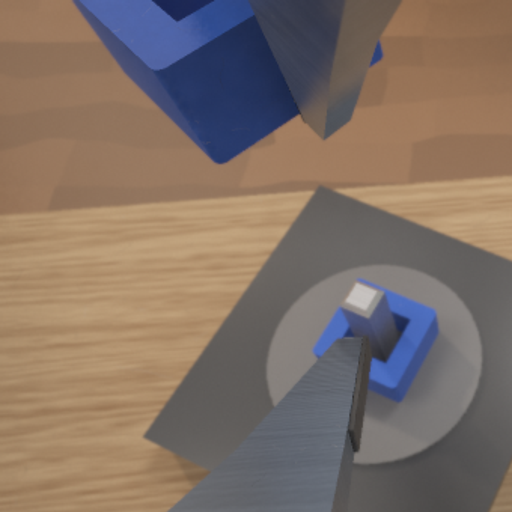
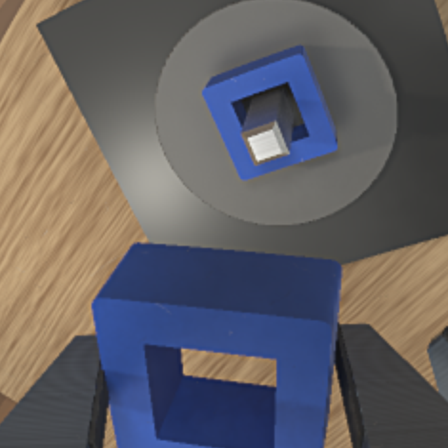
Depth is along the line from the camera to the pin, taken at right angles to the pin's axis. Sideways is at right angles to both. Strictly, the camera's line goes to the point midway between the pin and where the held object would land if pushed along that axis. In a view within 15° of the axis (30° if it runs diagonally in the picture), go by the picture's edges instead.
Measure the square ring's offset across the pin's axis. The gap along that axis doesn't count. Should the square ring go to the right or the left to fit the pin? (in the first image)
It should go to the right.

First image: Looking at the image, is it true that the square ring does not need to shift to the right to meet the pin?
No

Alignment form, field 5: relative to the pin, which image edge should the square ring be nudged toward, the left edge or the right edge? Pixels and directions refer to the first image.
Right edge

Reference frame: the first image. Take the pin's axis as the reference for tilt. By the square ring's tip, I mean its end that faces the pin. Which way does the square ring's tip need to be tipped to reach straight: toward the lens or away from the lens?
Away from the lens, by 5°.

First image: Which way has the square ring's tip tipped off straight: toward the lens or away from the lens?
Toward the lens, by 5°.

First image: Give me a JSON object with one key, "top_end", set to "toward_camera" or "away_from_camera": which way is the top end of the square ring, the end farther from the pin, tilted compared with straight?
{"top_end": "away_from_camera"}

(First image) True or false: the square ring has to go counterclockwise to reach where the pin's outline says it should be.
True.

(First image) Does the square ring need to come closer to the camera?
No.

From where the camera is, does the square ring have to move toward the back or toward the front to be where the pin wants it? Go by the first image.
back

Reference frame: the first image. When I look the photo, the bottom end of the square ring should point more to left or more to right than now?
left

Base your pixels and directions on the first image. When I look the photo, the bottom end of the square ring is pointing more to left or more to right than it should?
right

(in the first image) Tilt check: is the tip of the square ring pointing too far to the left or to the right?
right
